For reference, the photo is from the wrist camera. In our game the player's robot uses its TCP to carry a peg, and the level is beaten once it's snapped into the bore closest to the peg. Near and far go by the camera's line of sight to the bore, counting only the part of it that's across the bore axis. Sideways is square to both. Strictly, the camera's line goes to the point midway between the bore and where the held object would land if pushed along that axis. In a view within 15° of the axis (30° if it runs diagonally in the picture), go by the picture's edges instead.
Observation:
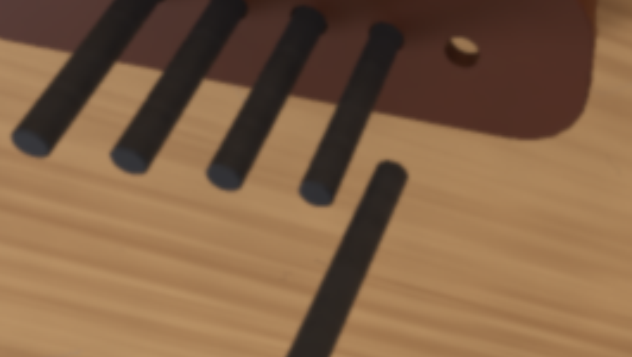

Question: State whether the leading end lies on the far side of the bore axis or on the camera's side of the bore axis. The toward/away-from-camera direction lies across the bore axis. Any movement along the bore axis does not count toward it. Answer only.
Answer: far side
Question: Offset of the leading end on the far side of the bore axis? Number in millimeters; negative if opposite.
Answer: 4
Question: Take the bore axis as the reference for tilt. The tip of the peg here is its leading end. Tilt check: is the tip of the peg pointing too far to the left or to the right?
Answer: right
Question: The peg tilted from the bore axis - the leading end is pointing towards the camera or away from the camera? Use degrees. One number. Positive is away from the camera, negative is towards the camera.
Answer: 1
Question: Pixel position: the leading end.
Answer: (392, 171)
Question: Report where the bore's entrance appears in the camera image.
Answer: (461, 53)
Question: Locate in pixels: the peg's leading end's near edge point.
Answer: (396, 160)
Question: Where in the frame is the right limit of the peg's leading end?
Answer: (408, 178)
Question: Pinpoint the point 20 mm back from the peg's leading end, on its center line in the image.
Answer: (344, 277)
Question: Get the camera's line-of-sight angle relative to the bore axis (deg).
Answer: 37
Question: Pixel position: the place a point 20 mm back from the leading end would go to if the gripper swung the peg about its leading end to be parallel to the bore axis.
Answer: (350, 282)
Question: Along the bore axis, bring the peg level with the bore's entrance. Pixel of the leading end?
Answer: (434, 63)
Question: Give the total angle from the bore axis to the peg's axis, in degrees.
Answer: 2
